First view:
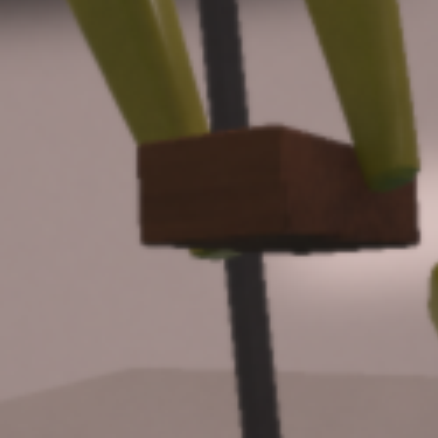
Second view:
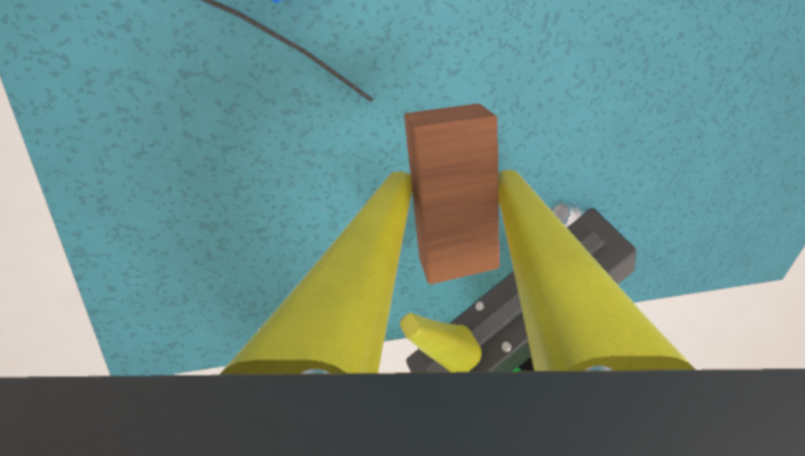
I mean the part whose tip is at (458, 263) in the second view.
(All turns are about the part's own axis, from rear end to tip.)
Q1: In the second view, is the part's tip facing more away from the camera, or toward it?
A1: Away

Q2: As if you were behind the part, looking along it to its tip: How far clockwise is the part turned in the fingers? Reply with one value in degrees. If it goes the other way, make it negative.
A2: -16

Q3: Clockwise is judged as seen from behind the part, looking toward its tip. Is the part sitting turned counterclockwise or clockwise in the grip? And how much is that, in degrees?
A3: Counterclockwise, 16°

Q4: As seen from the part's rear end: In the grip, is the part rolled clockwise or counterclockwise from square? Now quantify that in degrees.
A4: Counterclockwise, 16°

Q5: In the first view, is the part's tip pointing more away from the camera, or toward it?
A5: Toward
